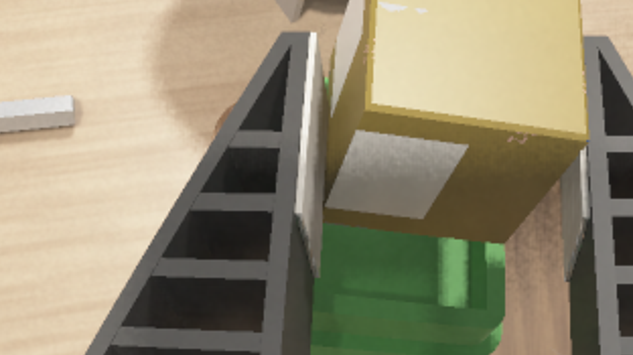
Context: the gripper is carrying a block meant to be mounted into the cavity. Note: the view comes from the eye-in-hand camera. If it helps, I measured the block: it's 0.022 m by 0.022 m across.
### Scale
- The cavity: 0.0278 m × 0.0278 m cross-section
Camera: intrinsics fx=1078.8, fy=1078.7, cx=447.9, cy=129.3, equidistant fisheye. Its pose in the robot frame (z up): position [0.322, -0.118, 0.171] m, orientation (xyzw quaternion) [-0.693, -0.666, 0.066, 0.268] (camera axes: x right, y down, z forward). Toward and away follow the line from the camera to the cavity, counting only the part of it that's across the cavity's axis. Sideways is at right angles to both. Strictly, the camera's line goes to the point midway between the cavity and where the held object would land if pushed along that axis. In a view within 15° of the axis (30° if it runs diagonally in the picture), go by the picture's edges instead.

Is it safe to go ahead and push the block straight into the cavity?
Yes. It's lined up and straight, so slide it straight in.
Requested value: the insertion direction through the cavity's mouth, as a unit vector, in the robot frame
[0.00, 0.00, -1.00]
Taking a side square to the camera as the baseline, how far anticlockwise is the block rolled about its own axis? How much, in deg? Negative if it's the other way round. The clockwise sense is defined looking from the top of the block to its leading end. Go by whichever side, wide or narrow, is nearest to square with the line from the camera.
23
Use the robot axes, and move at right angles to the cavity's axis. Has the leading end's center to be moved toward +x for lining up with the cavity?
yes
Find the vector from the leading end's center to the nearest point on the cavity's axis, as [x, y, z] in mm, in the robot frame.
[1.1, -1.6, 0.0]
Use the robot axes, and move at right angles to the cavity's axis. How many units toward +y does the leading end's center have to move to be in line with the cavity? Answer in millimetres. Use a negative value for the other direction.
-1.6
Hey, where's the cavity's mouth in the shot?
(382, 196)
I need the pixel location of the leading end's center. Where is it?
(414, 151)
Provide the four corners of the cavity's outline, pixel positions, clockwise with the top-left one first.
(283, 87), (485, 116), (486, 309), (265, 286)
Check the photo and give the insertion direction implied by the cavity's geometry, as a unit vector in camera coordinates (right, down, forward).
[-0.27, 0.46, 0.85]
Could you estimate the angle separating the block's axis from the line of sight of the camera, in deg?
30°
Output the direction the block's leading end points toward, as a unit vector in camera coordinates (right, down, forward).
[-0.26, 0.46, 0.85]
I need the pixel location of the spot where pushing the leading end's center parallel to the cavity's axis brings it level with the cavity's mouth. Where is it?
(393, 188)
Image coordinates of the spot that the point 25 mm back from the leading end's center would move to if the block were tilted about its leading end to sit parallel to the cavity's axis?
(473, 40)
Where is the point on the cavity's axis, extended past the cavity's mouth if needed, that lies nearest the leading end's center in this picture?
(401, 159)
